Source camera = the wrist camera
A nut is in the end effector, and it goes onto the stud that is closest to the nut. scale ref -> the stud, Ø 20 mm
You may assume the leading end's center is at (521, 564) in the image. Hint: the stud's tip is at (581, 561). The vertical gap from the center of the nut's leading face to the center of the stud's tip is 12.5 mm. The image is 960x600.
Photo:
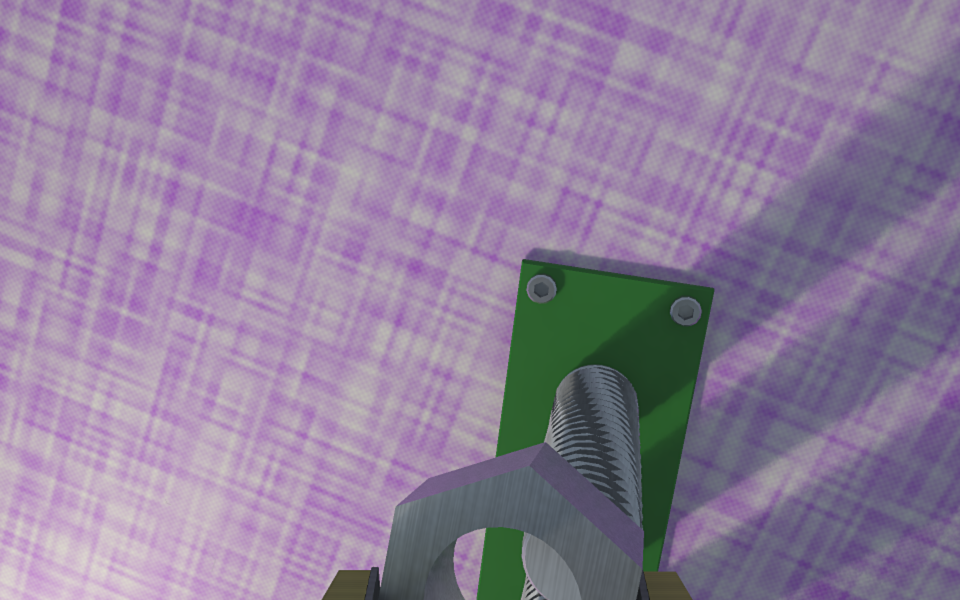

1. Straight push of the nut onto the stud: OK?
No. Swing the nut's rear end 4° right and 14° away from the camera, pivoting on its leading end. Shift the nut 8.8 mm right and 5.4 mm away from the camera. Then push it straight on.
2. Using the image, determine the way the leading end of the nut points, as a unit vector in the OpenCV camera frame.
[0.20, -0.02, 0.98]
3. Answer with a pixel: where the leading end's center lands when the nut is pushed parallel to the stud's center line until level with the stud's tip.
(530, 521)
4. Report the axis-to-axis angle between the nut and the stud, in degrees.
14
